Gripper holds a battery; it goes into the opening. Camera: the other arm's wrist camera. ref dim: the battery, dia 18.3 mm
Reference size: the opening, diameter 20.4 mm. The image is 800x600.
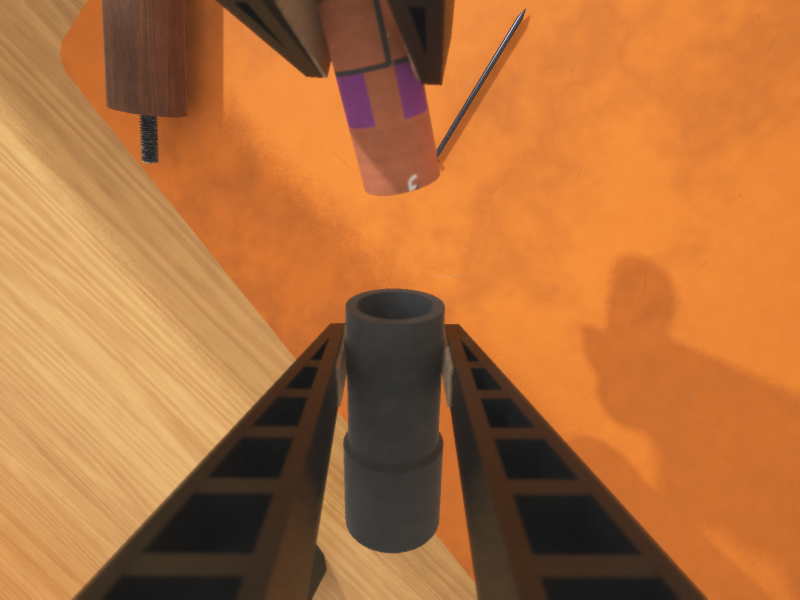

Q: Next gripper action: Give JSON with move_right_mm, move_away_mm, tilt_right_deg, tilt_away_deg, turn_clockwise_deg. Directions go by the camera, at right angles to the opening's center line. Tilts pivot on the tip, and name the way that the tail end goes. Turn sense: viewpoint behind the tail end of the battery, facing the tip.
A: {"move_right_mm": -1.3, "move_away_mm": 2.2, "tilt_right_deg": 13, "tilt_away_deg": 10, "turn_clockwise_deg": 0}
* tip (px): [402, 182]
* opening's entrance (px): [395, 304]
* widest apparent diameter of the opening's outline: 77 px
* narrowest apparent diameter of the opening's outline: 28 px
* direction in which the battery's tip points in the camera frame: [0.21, 0.85, 0.49]
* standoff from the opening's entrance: 3.18 cm
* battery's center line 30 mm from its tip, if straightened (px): [404, 41]
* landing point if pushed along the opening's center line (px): [400, 307]
